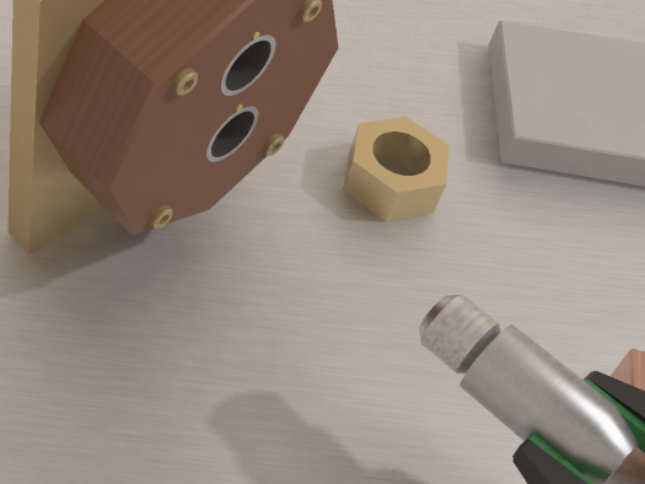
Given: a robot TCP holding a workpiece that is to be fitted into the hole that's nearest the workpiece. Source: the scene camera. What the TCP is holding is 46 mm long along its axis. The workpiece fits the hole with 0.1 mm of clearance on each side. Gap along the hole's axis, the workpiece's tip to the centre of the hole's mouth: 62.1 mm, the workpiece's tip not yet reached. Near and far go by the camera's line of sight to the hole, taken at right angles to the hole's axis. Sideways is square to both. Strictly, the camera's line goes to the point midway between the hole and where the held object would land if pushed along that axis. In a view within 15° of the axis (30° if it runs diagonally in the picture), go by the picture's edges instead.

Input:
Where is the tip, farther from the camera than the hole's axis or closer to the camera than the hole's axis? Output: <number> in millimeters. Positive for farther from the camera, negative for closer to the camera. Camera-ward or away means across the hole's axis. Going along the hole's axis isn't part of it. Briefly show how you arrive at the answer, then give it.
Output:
Tip at [433, 312], hole at [232, 134]
Gap along the axis ≈ 62.1 mm
Pushed straight in, it lands at [240, 141]
Its miss has a component of 10.9 px farther from the camera
Scale that way ≈ 1.55 px/mm
Offset = 10.9 / 1.55 = 7.0 mm
Final answer: 7.0

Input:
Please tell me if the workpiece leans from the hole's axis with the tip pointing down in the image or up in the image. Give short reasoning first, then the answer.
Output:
Tip at [433, 312]
30 mm back along its center line: [551, 408]
If it were straight, that would be at [547, 412]
The difference has a component of 5.5 px up in the image
At about 4.71 px/mm, that's 5.5 / 4.71 = 1.2 mm
Its tail end leans asin(1.2 / 30) = 2° that way, so its tip points down in the image
Final answer: down

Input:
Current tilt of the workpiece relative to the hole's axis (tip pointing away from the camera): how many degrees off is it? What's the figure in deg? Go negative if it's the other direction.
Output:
-1

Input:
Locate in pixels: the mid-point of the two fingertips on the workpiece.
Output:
[552, 412]

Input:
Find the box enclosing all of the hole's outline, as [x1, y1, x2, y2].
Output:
[210, 110, 253, 157]

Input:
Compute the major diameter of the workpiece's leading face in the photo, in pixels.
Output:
45

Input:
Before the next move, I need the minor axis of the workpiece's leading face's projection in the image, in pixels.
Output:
9

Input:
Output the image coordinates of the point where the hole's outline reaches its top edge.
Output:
[252, 112]

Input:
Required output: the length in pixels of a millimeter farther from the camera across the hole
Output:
1.6

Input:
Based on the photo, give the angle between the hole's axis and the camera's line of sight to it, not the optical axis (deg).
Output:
67

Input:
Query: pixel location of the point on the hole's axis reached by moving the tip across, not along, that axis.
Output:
[429, 307]
